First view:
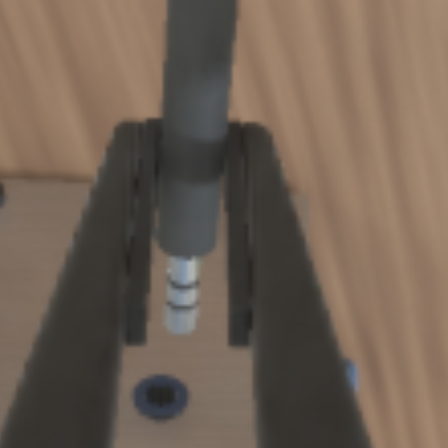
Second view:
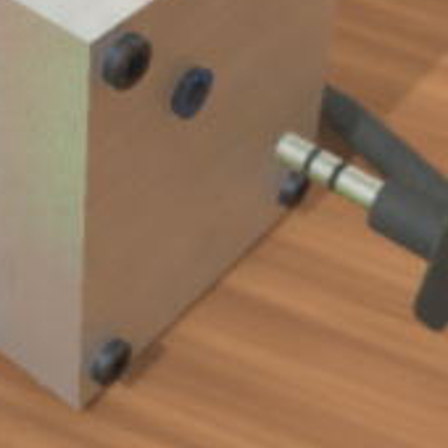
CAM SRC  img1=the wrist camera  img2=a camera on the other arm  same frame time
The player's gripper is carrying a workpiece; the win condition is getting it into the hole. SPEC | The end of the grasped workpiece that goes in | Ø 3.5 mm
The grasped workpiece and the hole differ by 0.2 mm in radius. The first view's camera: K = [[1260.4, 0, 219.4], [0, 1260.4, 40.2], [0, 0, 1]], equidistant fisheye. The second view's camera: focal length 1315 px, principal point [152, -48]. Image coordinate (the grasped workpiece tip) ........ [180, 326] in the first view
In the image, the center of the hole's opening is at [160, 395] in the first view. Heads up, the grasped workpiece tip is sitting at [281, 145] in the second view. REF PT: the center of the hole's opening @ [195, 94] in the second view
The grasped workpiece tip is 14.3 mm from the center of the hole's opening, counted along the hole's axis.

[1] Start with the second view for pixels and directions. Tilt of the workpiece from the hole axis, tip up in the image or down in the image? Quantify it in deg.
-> Down, 1°
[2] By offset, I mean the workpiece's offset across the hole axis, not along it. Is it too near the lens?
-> Yes
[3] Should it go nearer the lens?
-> No
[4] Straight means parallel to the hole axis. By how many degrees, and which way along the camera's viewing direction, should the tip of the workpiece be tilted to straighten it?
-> 5° toward the camera
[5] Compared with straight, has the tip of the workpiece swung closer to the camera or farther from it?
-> farther
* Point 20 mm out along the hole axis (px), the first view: [159, 273]
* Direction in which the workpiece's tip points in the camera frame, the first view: [-0.07, 0.82, 0.57]
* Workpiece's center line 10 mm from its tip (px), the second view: [354, 185]
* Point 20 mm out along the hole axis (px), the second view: [332, 173]
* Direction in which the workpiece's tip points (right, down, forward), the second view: [-0.74, -0.36, 0.57]
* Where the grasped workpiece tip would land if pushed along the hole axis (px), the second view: [183, 88]
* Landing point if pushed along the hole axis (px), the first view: [179, 410]
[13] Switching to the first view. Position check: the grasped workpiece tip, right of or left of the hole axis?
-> Right
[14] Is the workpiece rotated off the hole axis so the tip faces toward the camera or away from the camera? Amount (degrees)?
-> Away, 4°
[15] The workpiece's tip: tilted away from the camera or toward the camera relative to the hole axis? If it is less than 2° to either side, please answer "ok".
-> Away
